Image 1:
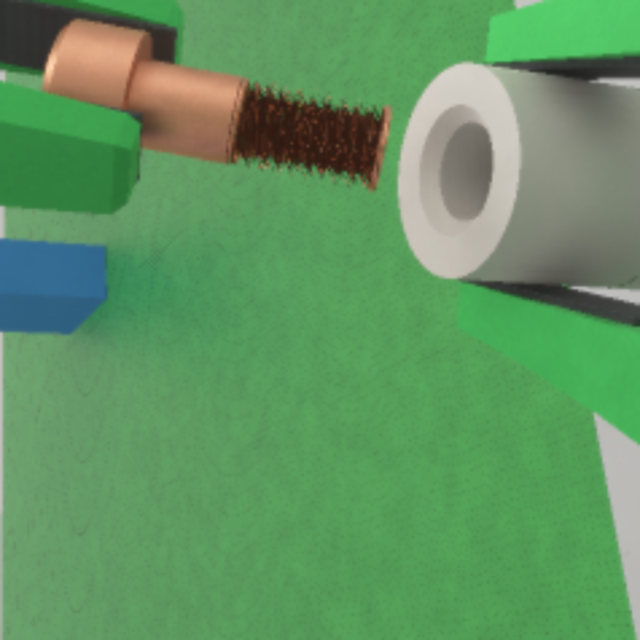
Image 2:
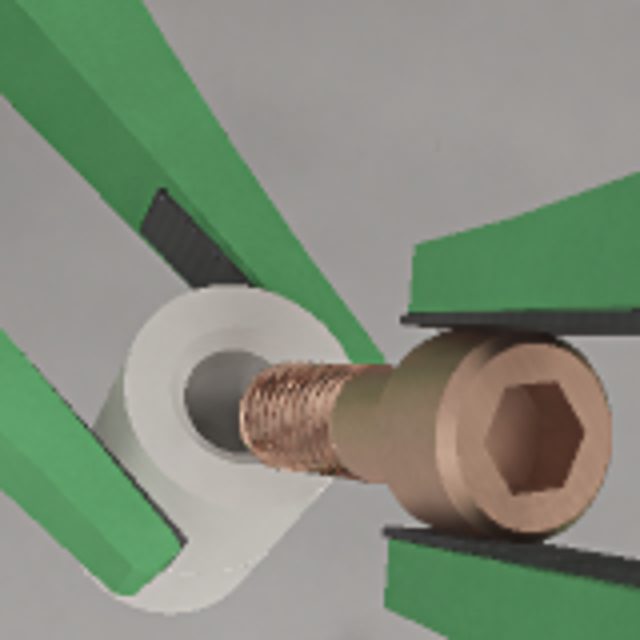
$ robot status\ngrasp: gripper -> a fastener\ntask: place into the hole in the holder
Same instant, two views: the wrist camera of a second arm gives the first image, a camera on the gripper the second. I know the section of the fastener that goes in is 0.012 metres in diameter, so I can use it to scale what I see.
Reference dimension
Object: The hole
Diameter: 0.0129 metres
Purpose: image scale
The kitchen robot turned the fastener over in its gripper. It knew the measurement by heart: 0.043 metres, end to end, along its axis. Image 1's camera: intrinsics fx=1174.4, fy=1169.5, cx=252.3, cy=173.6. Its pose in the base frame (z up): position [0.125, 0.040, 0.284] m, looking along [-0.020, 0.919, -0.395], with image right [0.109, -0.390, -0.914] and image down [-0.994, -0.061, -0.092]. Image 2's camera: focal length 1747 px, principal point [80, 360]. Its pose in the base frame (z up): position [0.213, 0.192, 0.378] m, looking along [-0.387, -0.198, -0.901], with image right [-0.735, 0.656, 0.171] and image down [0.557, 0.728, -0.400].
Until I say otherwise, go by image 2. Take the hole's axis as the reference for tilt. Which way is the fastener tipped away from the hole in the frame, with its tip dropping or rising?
rising

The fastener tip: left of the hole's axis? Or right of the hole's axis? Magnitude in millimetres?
2.5 mm right

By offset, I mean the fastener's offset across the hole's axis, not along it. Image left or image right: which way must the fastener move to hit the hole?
Image left

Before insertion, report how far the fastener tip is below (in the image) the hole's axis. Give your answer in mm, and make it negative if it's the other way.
5.4

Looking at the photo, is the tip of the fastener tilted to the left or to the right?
To the left.

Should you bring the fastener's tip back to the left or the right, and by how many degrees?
The right, 14°
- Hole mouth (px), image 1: [454, 170]
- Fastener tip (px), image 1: [383, 149]
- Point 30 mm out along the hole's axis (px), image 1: [237, 147]
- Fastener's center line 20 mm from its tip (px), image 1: [231, 120]
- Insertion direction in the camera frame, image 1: [0.91, 0.09, 0.39]
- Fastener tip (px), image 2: [284, 415]
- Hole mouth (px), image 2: [243, 394]
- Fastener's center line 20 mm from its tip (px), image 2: [385, 424]
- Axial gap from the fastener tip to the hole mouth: 7.4 mm
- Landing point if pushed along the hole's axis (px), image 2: [266, 440]
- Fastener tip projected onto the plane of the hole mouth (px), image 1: [432, 154]
